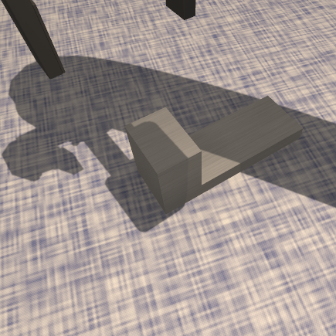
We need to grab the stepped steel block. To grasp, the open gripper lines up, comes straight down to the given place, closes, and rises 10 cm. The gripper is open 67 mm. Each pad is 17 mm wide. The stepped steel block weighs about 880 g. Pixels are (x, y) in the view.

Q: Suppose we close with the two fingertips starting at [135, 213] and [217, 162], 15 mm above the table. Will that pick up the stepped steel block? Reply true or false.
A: true
